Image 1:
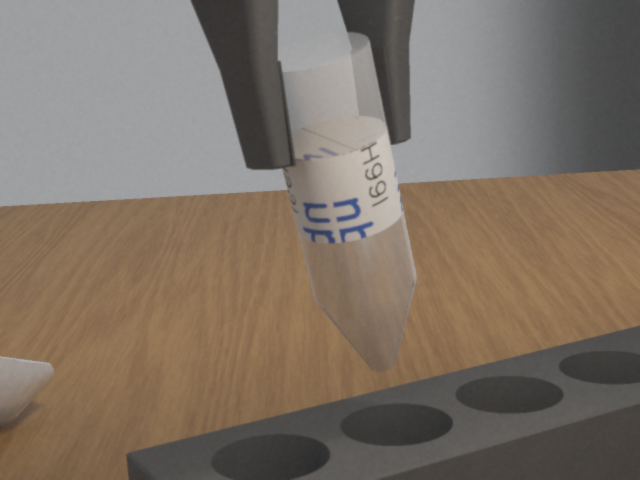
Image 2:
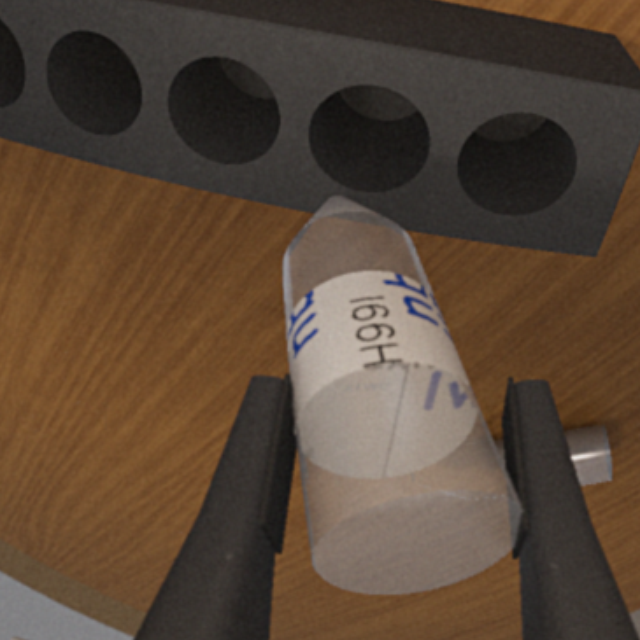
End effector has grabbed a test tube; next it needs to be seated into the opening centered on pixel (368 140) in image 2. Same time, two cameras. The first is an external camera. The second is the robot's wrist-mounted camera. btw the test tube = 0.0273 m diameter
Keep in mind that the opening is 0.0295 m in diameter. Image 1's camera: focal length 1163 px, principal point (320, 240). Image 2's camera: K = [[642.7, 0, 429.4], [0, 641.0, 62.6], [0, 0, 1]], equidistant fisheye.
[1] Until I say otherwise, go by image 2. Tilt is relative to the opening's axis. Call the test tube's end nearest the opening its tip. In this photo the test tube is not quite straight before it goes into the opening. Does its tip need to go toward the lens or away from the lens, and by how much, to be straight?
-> Toward the lens, 7.7°
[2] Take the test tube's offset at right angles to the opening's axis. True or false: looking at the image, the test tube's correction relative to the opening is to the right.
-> True
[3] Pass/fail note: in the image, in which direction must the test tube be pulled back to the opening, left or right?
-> Right
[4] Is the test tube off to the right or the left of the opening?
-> It's off to the left.
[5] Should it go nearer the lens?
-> Yes
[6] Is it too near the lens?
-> No
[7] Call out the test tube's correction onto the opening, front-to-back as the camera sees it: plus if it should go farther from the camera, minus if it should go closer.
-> -13 mm
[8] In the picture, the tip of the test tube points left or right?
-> left
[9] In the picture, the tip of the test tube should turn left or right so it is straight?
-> right
